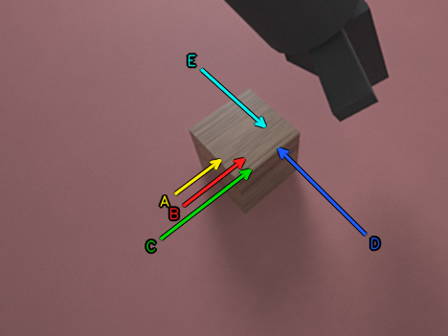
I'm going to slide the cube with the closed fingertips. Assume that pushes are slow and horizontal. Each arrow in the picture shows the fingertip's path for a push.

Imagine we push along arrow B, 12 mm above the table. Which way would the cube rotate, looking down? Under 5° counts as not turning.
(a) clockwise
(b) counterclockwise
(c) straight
c
